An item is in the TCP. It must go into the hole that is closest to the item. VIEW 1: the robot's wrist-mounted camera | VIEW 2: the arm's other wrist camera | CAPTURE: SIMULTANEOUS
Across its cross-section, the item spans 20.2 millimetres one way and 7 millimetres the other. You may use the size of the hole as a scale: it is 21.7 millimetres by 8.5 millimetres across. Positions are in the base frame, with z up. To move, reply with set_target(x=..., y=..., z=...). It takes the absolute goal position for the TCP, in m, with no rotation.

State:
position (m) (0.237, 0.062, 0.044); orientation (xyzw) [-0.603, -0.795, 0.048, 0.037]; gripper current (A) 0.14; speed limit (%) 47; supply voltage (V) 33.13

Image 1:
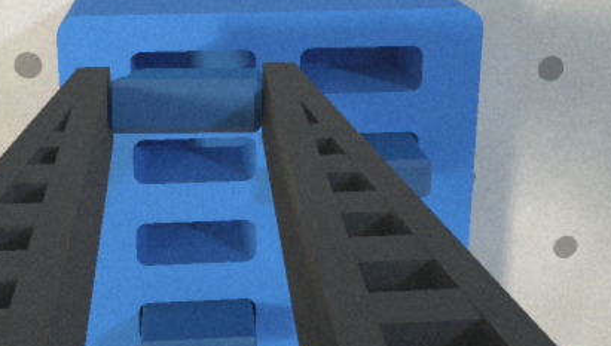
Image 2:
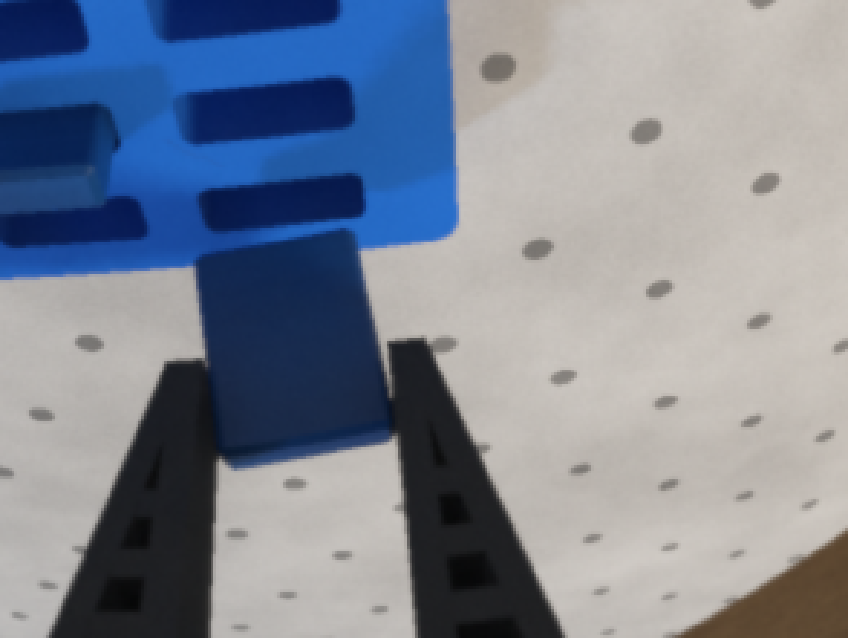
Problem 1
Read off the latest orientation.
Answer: [-0.603, -0.795, 0.048, 0.037]
